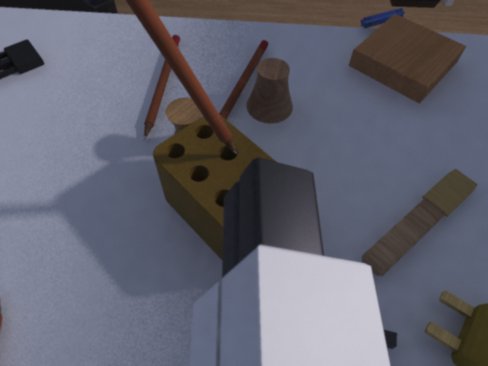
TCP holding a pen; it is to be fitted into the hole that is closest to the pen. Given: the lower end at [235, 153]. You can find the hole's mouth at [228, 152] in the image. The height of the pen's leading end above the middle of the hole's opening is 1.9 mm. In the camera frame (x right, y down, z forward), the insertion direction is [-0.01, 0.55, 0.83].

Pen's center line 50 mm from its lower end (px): [199, 97]
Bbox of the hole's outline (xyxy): [218, 145, 237, 160]
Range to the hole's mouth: 23.5 cm
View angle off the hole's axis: 38°
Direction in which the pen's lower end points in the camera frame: [0.35, 0.49, 0.80]
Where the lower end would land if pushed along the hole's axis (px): [235, 155]
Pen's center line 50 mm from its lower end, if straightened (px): [236, 90]
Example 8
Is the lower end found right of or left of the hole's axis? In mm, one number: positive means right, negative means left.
5
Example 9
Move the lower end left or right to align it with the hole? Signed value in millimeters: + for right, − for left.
-5
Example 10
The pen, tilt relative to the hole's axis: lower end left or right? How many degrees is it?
Right, 21°
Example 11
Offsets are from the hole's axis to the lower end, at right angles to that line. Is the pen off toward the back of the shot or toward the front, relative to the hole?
Toward the front
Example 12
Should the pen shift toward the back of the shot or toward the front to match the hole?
Toward the back
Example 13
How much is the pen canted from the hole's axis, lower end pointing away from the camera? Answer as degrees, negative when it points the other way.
2
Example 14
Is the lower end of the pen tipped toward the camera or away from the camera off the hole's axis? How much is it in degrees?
Away, 2°
